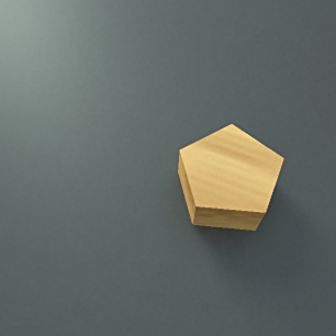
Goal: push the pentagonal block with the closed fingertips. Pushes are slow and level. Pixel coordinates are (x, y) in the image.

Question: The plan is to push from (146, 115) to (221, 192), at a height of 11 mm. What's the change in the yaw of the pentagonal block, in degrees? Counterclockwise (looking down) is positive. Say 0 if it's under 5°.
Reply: 37
